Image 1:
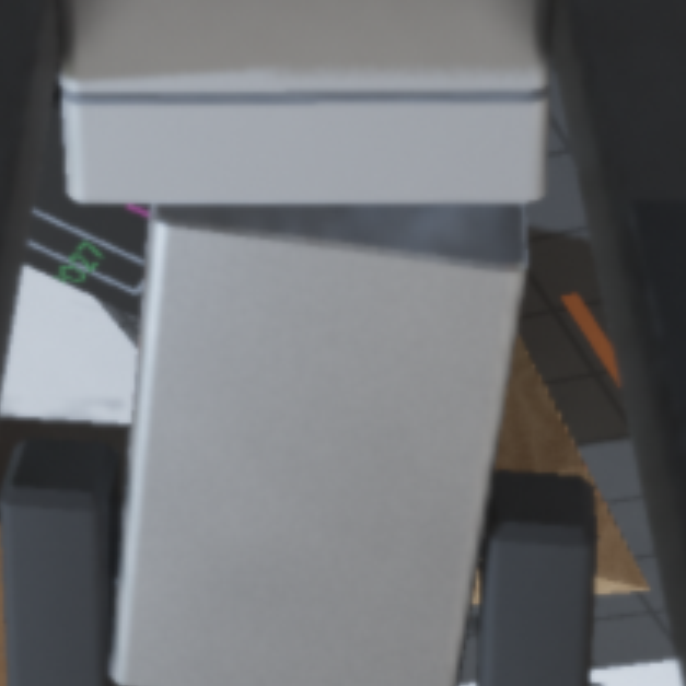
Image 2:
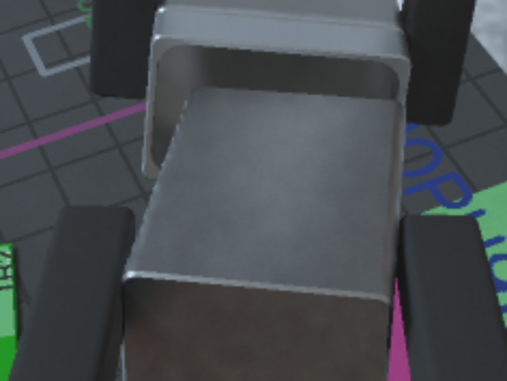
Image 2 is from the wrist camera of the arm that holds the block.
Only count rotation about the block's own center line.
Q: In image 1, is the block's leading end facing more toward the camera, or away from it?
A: toward
